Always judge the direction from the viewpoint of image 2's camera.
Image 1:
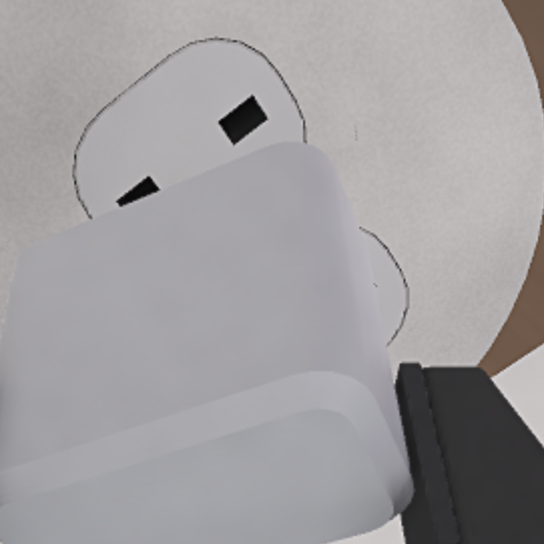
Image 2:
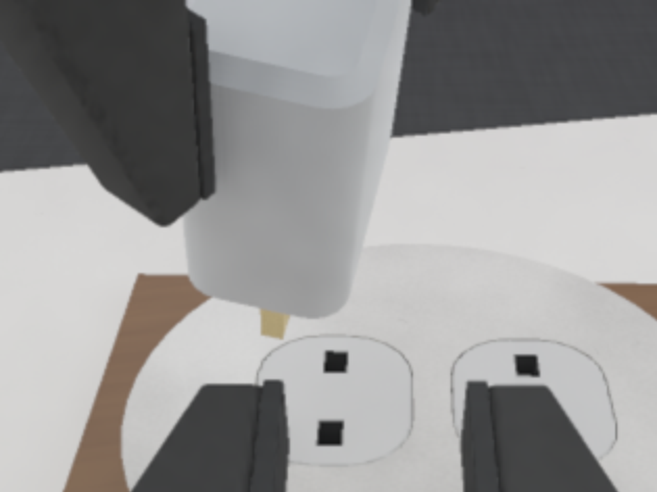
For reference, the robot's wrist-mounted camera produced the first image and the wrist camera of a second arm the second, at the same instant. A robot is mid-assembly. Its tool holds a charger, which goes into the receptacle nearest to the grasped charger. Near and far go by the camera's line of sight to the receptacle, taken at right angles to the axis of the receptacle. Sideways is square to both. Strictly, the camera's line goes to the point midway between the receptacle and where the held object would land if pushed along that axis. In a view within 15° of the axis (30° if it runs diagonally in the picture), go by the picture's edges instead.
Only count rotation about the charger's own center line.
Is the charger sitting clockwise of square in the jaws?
No

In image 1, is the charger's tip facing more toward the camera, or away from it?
Away

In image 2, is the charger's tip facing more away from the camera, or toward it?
Away

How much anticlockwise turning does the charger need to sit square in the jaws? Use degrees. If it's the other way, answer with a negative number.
-25.4
